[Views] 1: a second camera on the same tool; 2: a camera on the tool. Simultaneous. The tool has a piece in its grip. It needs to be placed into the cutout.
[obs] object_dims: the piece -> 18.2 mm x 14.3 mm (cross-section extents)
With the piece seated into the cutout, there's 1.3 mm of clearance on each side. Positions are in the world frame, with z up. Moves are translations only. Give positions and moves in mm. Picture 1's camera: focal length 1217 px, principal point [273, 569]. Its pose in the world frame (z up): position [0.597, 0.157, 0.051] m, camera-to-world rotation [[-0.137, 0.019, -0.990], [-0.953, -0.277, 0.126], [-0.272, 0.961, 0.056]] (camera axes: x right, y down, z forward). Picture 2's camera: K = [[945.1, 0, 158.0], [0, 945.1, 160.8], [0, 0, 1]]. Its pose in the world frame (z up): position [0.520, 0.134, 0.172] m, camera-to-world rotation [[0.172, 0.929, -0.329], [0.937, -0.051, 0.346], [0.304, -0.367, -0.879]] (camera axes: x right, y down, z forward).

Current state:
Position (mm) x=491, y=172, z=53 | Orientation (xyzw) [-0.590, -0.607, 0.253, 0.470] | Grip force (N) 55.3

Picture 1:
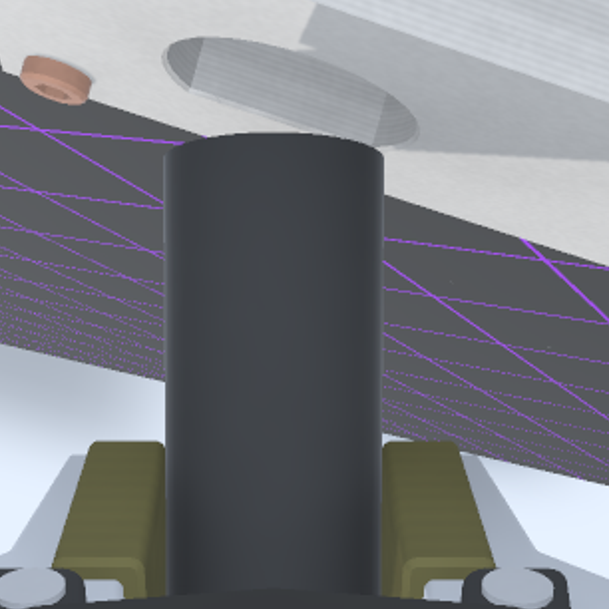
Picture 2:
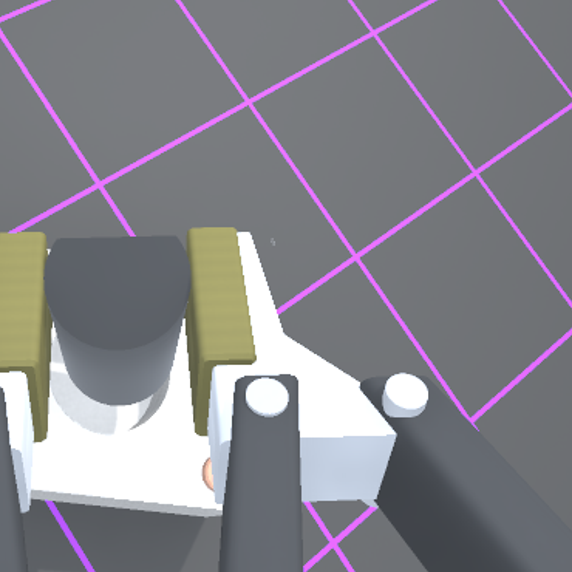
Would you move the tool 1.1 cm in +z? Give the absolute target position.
x=491, y=172, z=64

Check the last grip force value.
55.3 N
